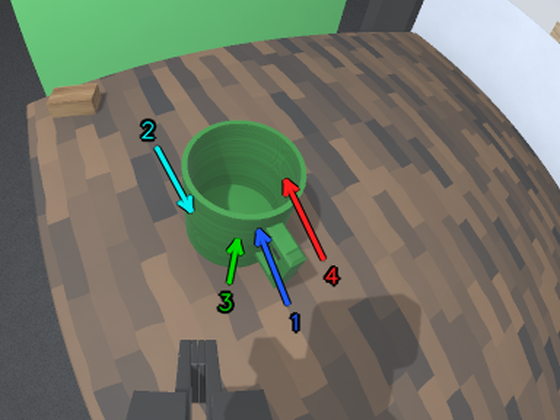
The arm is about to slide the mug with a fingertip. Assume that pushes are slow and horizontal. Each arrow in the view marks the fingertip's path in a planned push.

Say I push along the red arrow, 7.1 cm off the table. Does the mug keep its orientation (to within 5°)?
No
